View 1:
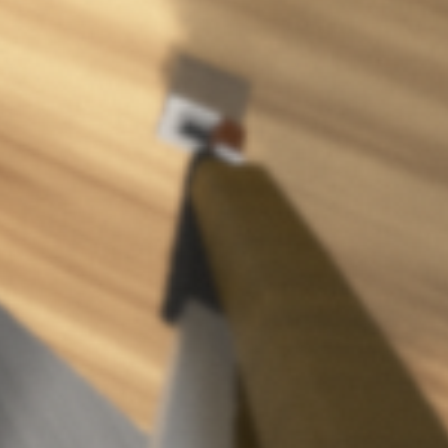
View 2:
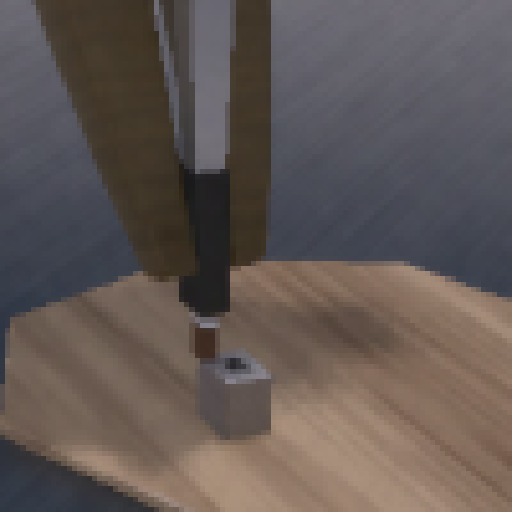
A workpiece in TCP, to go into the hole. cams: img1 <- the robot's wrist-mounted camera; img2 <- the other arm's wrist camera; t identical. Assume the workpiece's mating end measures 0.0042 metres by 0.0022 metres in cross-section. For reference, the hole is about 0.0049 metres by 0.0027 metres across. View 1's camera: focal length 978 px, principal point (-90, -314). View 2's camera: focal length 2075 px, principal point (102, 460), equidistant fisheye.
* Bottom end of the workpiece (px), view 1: (231, 127)
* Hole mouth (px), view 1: (197, 134)
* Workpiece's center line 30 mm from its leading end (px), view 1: (203, 339)
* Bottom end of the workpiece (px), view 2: (204, 357)
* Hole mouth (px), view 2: (235, 364)
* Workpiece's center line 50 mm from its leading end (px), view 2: (203, 14)
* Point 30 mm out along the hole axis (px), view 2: (245, 162)
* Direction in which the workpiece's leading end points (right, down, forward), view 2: [0.02, 0.90, 0.43]
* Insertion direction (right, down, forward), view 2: [-0.02, 0.90, 0.44]
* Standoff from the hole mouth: 0.0002 m
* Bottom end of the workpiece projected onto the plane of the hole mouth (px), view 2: (204, 358)
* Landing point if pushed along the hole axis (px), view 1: (231, 126)
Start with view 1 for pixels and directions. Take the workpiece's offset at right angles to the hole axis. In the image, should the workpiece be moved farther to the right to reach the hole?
No
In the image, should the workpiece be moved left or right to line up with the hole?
Left
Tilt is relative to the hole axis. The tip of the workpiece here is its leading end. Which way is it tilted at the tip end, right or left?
left
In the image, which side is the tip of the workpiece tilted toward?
Left
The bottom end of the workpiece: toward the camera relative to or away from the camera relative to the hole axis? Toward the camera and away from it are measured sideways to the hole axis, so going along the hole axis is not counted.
Toward
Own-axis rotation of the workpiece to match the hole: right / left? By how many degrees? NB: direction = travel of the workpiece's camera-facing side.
Hard to tell from this view: somewhere between 11° left and 30° right. A closer look or another angle would help.
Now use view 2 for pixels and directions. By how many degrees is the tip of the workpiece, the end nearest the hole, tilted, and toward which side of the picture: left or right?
2° to the right
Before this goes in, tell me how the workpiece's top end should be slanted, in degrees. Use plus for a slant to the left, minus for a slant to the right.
-2°
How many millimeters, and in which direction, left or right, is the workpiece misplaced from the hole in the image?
4.5 mm, left
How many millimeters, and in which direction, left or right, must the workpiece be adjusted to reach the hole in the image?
4.5 mm, right
